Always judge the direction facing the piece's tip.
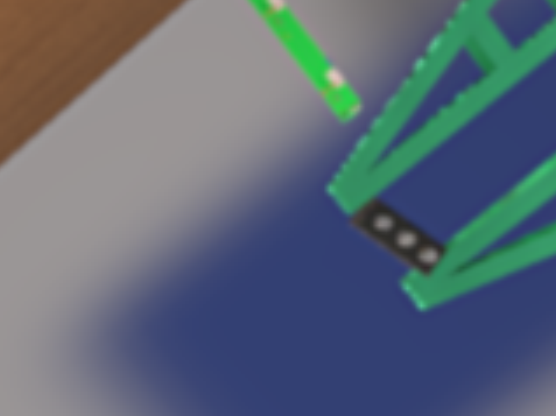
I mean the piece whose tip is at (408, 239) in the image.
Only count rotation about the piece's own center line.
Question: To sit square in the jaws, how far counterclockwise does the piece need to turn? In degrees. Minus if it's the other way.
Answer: -16
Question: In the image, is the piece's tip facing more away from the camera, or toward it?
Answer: Toward
